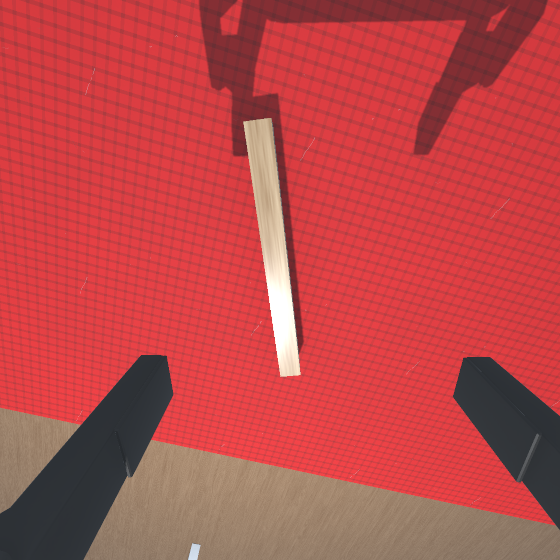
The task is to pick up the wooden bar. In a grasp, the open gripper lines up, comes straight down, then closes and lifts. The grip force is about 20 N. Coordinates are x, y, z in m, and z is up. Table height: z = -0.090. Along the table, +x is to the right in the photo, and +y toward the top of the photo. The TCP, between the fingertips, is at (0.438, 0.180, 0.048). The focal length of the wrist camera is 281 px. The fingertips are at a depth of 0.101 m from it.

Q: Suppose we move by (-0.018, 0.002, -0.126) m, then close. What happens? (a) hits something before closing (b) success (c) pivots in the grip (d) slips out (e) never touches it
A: b
